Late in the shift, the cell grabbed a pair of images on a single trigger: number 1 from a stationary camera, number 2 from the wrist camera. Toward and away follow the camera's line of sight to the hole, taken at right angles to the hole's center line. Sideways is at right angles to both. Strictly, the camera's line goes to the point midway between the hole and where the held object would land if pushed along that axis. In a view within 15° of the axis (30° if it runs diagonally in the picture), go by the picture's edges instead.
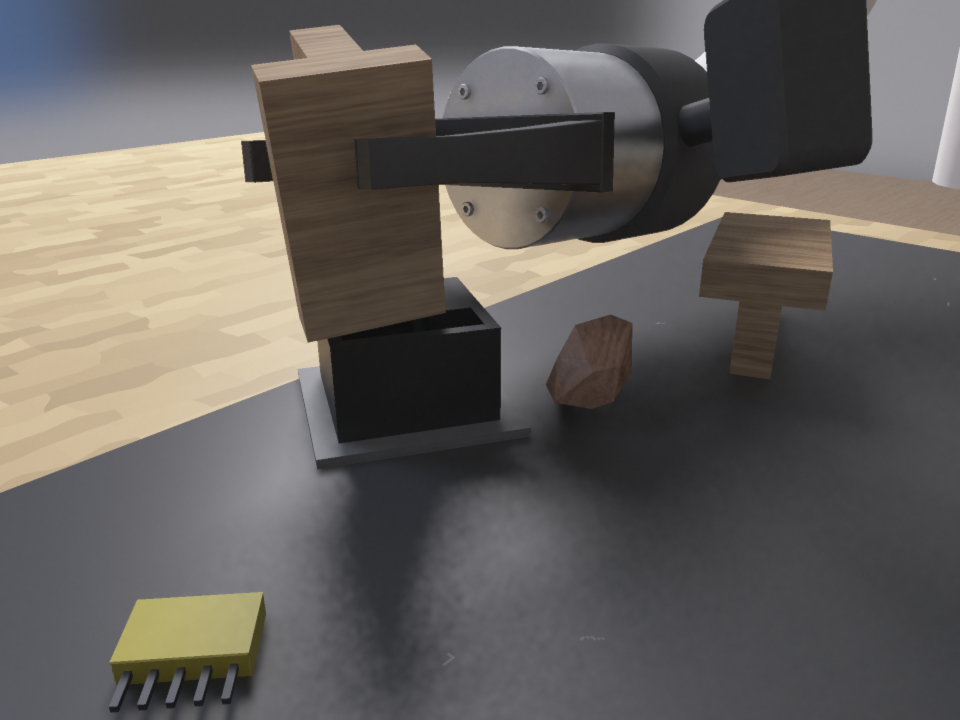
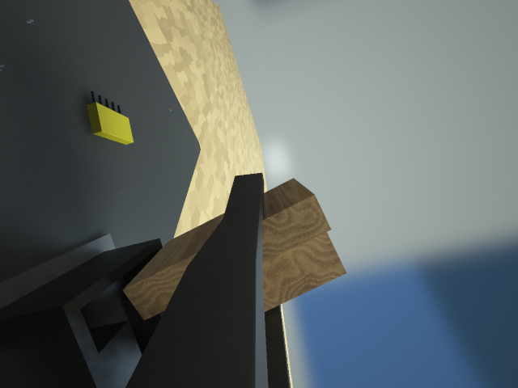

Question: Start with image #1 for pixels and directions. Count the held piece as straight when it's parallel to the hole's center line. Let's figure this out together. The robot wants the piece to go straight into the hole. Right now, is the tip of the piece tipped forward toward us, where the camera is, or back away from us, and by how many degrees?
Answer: Back away from us, 13 degrees.
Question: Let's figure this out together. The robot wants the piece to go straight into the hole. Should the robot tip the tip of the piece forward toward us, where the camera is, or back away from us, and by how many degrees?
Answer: Forward toward us, 13 degrees.
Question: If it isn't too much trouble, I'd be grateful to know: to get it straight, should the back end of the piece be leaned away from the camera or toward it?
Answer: Away
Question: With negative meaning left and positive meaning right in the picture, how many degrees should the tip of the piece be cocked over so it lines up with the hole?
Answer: -2°
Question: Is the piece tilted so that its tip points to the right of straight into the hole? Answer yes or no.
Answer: yes
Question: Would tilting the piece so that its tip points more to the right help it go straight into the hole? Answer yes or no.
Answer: no
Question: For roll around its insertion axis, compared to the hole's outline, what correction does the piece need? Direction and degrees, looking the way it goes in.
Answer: Clockwise 4°
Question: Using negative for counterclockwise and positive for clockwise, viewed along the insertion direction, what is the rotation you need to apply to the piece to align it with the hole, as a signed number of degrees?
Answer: +4°
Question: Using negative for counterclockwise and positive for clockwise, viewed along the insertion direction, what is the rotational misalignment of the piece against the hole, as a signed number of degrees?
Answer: -4°
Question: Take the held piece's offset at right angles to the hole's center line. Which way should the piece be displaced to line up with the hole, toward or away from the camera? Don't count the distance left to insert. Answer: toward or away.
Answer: away
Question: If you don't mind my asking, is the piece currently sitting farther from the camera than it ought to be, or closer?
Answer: closer
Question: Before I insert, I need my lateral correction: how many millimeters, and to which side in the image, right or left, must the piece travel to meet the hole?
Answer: 12 mm, right
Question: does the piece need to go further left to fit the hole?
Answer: no
